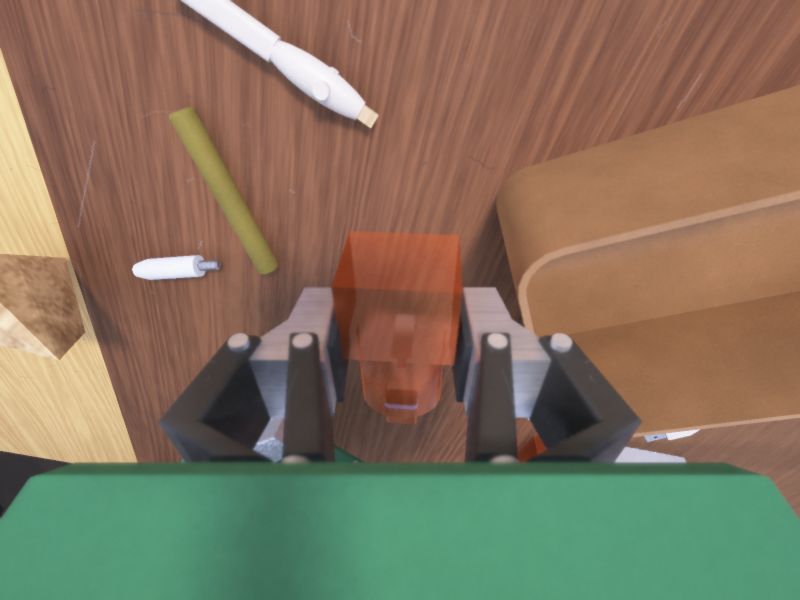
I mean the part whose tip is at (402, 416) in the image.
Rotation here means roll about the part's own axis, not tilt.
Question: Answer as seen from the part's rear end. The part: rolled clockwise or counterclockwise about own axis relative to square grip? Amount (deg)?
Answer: 5° clockwise
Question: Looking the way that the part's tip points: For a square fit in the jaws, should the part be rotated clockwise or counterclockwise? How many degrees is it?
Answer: 5° counterclockwise
